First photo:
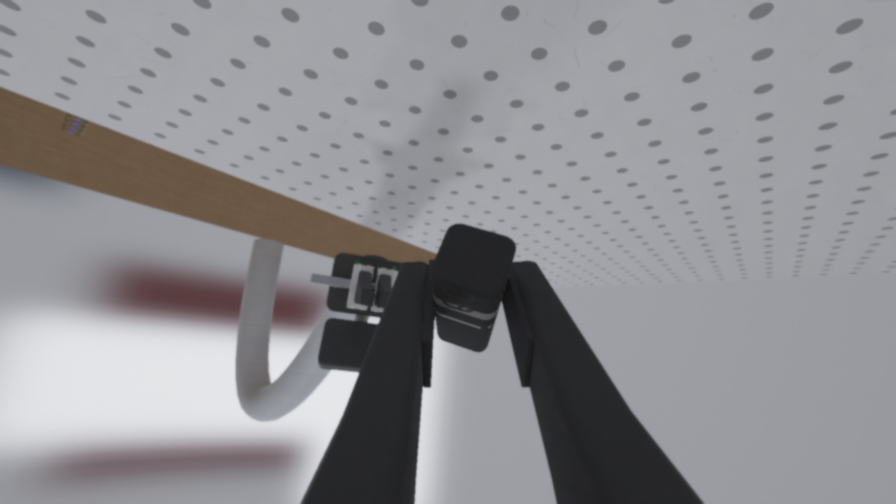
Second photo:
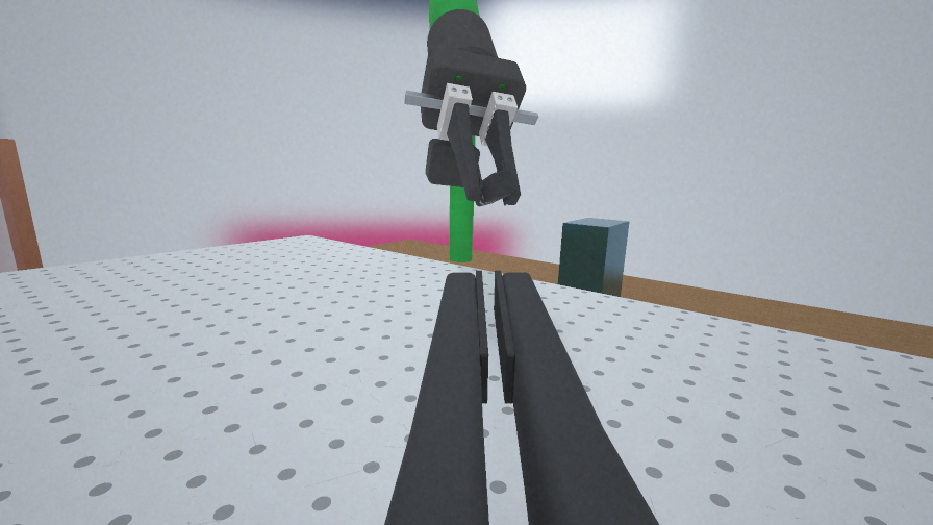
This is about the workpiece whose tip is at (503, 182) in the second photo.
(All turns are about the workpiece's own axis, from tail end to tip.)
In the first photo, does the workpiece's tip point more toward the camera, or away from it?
Away
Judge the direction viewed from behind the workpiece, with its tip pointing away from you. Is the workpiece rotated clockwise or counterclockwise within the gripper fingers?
Clockwise
